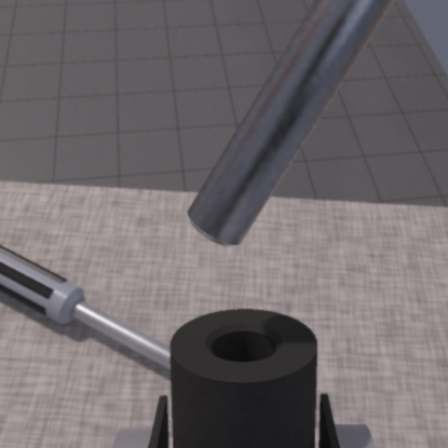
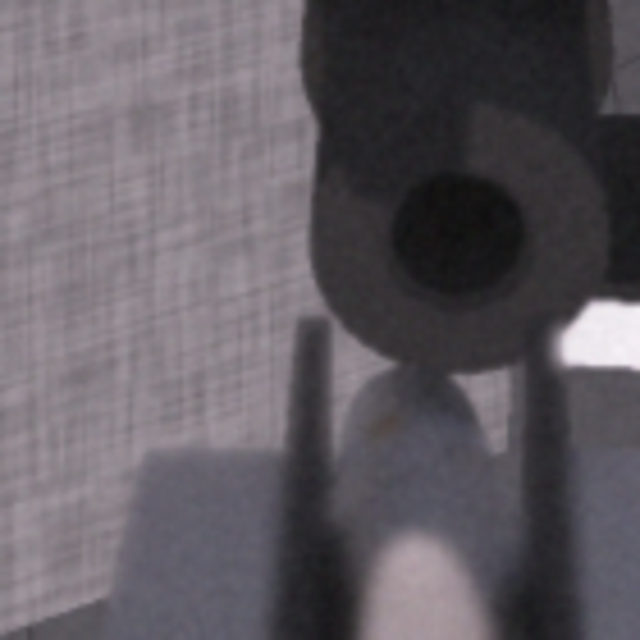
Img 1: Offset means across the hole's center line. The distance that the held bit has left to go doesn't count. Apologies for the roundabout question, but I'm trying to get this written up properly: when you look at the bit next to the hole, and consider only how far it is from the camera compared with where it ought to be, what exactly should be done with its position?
Move it closer to the camera
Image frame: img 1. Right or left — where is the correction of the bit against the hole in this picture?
Right
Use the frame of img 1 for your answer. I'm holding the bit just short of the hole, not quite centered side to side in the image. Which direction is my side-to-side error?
Leftward.
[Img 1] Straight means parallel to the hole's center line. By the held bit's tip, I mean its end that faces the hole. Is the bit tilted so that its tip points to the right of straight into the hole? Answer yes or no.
no
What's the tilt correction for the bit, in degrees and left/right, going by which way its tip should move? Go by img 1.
31° right
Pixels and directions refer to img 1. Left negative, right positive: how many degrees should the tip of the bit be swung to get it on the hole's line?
31°
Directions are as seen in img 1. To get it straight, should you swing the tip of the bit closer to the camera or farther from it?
closer
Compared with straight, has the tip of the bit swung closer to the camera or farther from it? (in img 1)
farther
